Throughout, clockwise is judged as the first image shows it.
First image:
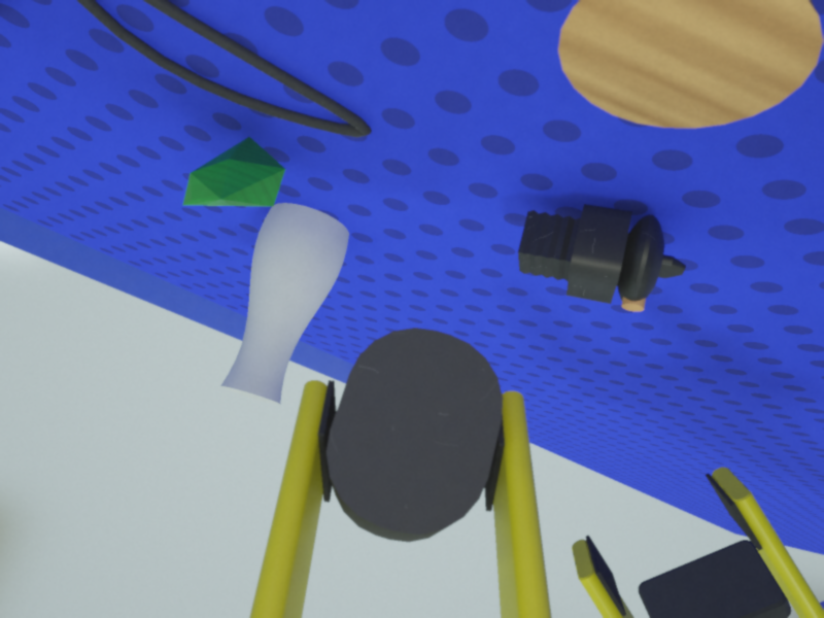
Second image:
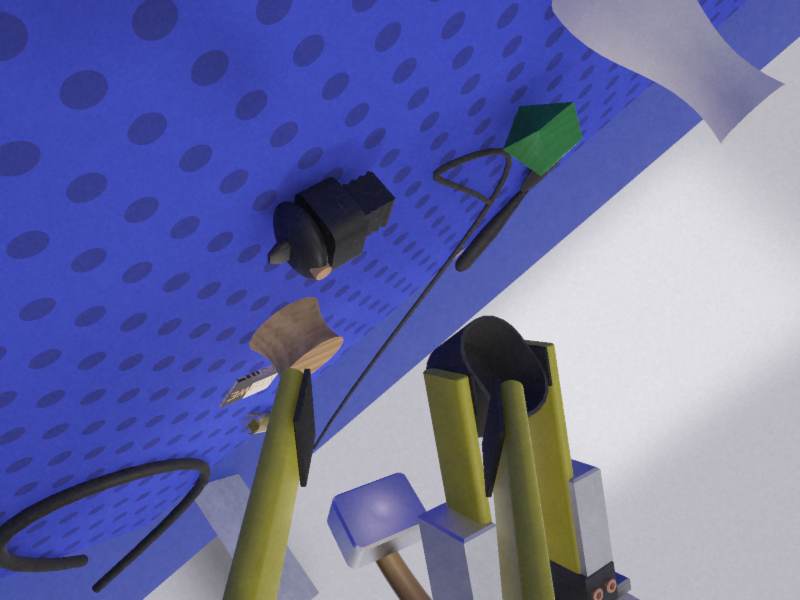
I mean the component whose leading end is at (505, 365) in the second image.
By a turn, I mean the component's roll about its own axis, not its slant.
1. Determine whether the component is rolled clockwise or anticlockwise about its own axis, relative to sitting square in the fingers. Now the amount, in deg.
clockwise, 13°
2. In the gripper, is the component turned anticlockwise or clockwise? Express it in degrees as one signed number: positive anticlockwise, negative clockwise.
-13
